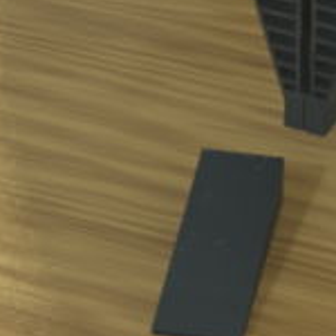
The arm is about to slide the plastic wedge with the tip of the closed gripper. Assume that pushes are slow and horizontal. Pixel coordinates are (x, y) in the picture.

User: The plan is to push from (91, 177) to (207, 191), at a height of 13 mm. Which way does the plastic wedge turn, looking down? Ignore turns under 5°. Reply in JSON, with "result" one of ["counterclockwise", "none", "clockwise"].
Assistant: {"result": "clockwise"}
